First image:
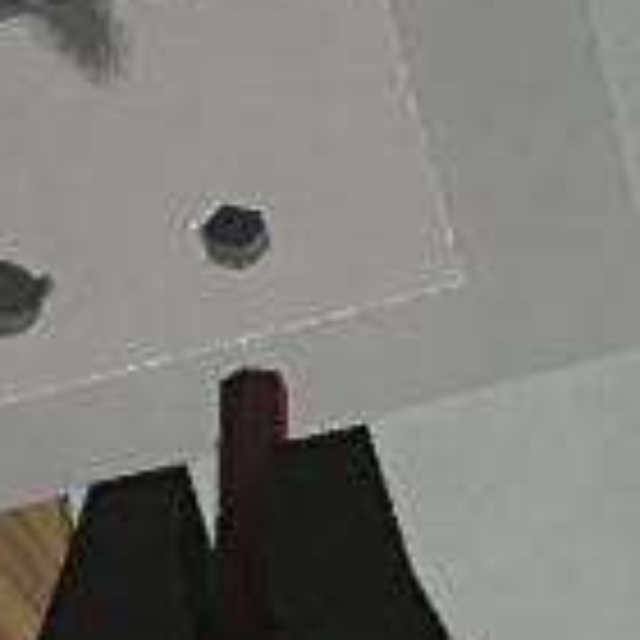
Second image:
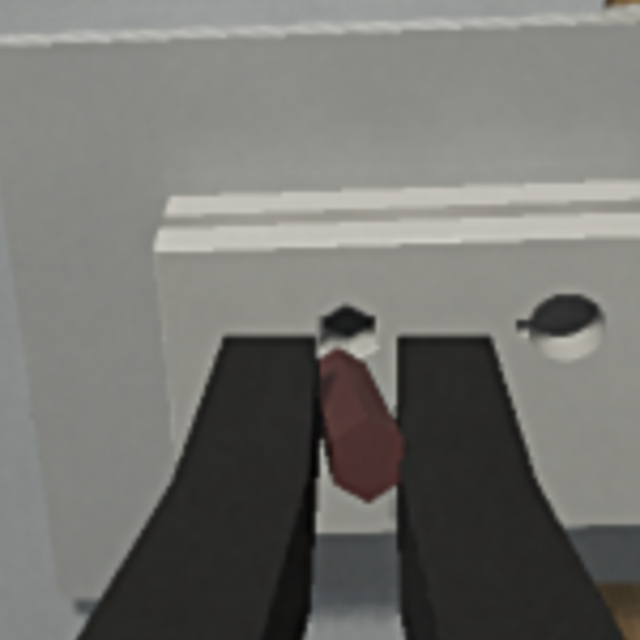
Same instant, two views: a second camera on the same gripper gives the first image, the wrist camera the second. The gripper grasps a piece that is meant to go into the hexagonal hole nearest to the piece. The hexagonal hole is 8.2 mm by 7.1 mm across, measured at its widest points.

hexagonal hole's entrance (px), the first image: (233, 236)
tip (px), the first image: (254, 385)
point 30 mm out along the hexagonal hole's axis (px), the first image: (226, 383)
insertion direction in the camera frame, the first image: [0.00, -0.30, 0.95]
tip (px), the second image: (337, 379)
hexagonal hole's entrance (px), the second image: (347, 334)
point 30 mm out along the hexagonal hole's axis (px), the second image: (341, 506)
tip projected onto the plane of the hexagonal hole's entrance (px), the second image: (342, 283)
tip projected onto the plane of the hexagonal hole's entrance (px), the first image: (255, 293)
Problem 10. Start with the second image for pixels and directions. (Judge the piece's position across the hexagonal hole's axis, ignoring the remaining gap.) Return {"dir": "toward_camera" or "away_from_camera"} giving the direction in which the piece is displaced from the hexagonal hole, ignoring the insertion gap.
{"dir": "toward_camera"}
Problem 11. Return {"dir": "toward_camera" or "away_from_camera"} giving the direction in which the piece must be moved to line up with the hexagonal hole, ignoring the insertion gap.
{"dir": "away_from_camera"}
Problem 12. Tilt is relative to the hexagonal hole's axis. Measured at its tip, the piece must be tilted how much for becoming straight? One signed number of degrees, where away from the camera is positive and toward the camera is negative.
-25°
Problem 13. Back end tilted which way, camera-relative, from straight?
Toward the camera.
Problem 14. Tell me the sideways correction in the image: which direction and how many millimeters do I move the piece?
Right, 0.9 mm
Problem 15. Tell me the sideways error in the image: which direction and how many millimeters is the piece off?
Left, 0.9 mm
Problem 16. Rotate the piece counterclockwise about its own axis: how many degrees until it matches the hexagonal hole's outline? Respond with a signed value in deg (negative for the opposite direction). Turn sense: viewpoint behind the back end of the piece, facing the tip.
2
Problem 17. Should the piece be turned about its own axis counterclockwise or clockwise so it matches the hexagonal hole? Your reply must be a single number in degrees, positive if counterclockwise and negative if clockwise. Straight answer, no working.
2
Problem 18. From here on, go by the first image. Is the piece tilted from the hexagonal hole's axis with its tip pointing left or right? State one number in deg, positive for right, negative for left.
-1
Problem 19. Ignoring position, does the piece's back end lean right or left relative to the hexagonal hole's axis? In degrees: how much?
right, 1°
